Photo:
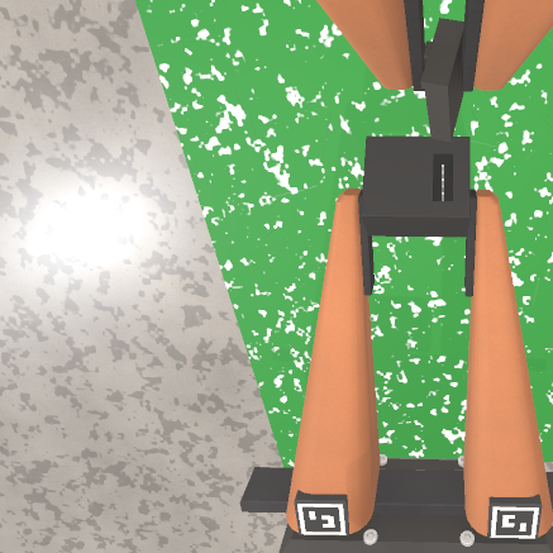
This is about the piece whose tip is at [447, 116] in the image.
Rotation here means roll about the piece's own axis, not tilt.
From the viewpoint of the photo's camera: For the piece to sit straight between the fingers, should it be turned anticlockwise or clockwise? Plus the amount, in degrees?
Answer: Anticlockwise, 12.7°
